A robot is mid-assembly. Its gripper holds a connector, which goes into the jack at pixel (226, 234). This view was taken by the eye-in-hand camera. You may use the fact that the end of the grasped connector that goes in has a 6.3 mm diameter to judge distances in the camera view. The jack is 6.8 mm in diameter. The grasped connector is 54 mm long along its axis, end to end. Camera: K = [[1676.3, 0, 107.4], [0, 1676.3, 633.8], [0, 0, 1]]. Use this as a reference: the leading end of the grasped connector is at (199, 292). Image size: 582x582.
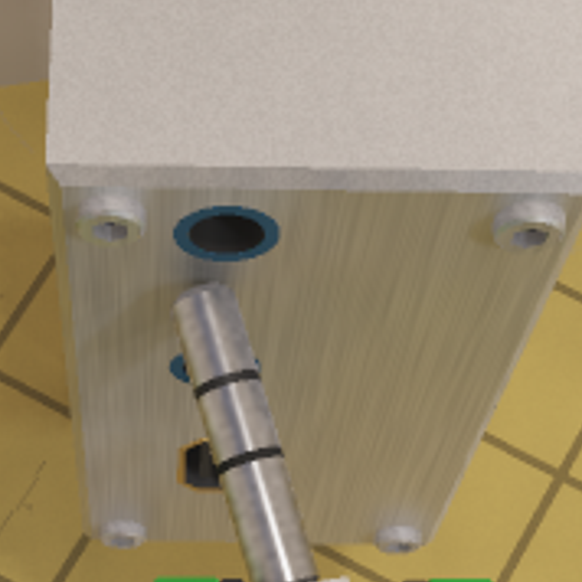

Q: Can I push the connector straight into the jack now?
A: No. Swing the connector's rear end 17 deg to the left and 11 deg nearer to the camera, pivoting on its tip. Move the connector 2.4 mm to the right and 9.0 mm nearer to the camera. Then push it straight in.
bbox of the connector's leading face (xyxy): [176, 282, 221, 302]
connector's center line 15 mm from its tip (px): (244, 442)
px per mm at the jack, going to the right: 11.2
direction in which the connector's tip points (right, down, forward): [-0.27, -0.96, 0.11]
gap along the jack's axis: 0.9 mm
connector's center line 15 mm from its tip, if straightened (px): (197, 439)
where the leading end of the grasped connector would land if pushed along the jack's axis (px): (199, 284)
